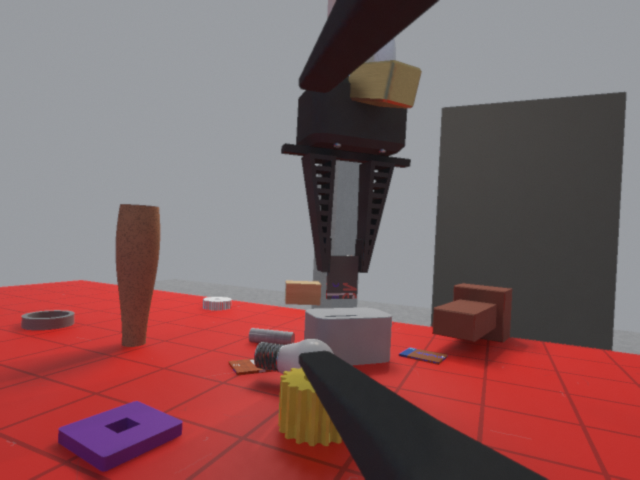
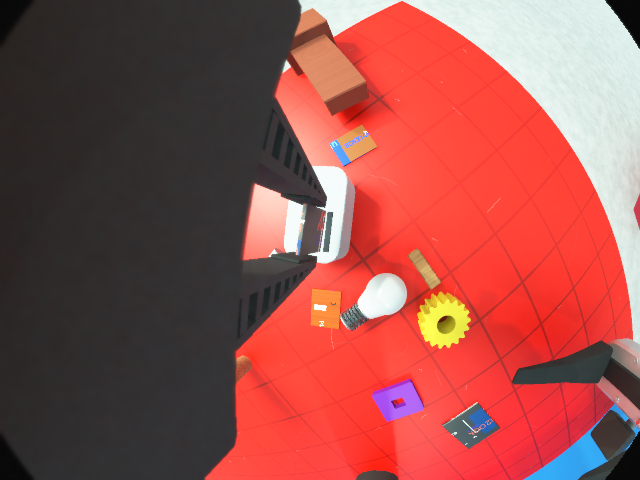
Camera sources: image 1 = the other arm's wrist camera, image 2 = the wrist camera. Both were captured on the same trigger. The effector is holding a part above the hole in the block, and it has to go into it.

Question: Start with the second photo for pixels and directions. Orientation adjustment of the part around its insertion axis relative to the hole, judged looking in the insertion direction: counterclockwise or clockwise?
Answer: counterclockwise
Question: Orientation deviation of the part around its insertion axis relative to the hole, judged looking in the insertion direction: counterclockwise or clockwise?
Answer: clockwise
